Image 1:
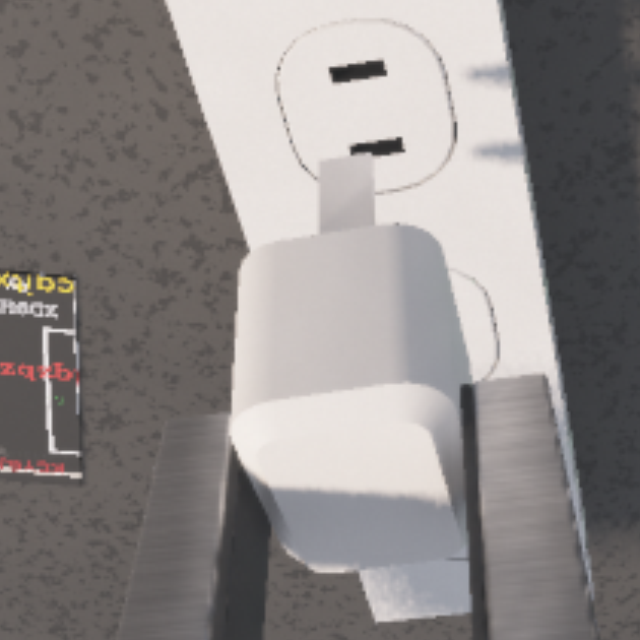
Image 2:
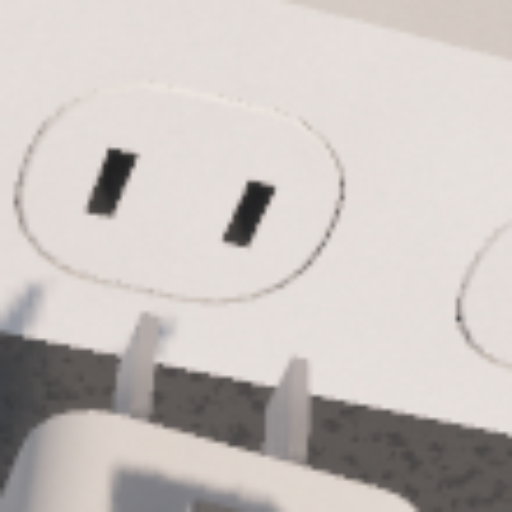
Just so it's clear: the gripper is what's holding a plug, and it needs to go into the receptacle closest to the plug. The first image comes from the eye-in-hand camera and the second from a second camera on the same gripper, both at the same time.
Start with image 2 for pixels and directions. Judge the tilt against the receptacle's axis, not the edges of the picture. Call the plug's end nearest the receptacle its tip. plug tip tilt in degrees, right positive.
7

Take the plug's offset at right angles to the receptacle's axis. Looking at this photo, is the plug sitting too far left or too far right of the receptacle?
It's sitting too far right.
